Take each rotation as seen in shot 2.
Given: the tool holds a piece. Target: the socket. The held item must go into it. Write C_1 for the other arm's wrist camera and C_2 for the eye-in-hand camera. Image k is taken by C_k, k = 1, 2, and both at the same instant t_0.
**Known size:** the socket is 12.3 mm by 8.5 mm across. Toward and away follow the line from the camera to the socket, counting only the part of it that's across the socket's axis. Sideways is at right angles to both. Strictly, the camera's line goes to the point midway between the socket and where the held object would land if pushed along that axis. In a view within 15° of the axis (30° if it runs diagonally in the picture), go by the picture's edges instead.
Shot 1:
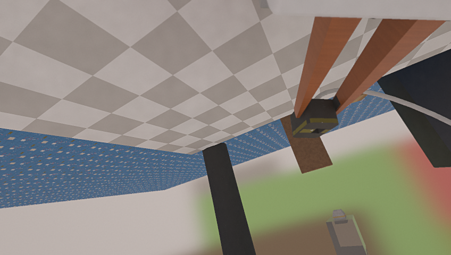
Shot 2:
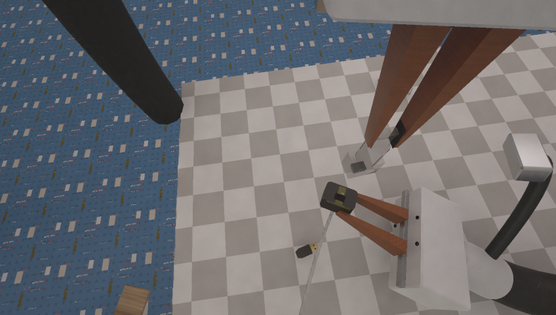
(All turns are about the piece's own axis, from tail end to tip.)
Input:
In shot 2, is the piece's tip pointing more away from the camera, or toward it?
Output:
away

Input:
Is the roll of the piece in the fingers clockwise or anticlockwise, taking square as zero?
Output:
anticlockwise

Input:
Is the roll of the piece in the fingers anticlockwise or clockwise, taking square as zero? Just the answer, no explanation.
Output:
anticlockwise
